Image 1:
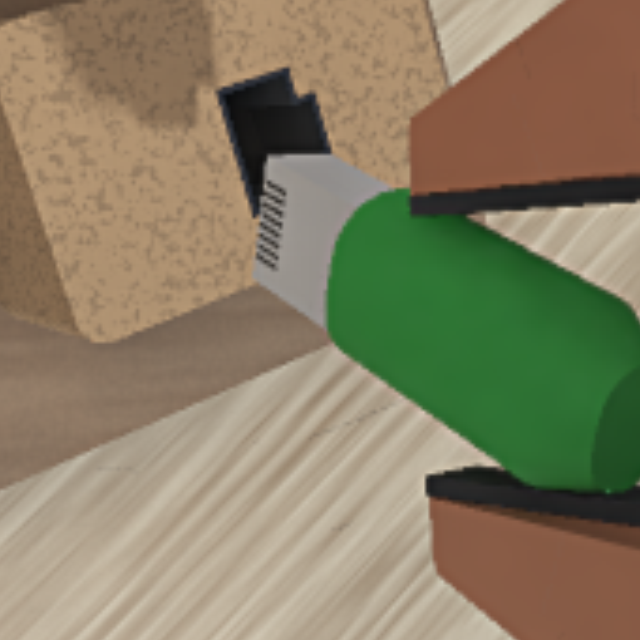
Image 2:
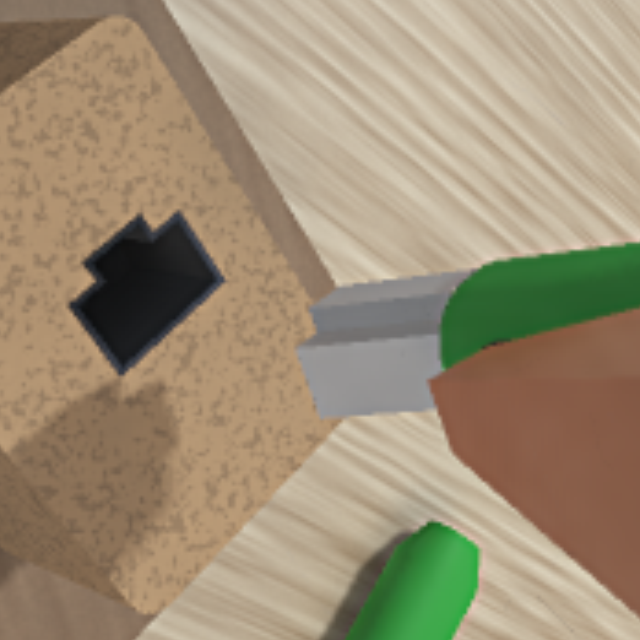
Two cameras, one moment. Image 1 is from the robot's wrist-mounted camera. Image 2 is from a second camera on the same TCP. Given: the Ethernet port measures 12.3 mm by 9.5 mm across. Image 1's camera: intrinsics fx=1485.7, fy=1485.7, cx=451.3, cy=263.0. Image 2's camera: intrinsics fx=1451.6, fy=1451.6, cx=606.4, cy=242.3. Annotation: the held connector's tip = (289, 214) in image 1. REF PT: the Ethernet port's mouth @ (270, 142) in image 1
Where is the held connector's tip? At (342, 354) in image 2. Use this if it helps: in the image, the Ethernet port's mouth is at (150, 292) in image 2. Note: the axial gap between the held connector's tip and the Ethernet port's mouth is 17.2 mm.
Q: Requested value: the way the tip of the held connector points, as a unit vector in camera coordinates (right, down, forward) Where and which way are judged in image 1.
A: [-0.60, -0.35, 0.72]

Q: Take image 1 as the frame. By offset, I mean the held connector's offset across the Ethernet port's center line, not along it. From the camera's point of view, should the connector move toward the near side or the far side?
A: Toward the far side.

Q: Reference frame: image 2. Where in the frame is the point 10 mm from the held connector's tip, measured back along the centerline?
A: (436, 345)

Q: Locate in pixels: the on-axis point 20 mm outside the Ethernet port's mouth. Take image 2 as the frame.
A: (282, 316)

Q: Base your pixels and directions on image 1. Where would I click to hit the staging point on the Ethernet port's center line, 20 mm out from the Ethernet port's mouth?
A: (369, 141)

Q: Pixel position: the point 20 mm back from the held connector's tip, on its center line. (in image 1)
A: (417, 294)

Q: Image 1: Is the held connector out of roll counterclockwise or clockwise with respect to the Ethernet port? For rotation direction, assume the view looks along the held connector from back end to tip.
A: clockwise

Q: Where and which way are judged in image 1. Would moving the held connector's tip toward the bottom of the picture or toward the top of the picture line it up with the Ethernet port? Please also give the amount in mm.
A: 6.9 mm up

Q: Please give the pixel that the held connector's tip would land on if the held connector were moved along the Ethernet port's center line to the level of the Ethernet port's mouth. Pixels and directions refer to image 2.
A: (229, 331)

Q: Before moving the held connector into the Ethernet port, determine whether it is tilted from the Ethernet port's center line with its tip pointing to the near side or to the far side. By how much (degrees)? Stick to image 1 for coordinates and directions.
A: 6° to the near side

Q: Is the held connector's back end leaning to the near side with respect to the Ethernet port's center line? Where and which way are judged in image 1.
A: no

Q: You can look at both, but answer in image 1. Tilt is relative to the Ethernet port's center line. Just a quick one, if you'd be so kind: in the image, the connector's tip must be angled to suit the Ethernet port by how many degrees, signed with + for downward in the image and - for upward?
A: +16°

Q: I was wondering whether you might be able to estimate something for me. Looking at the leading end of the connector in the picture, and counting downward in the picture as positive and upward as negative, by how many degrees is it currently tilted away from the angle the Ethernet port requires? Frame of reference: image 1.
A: -16°

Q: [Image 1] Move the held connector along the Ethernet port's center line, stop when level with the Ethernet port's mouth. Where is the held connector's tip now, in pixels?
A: (210, 208)

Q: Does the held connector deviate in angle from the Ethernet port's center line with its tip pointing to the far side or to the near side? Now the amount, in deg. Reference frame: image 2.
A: 12° to the near side

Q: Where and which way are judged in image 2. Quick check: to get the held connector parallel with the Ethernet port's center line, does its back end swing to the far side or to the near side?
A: near side
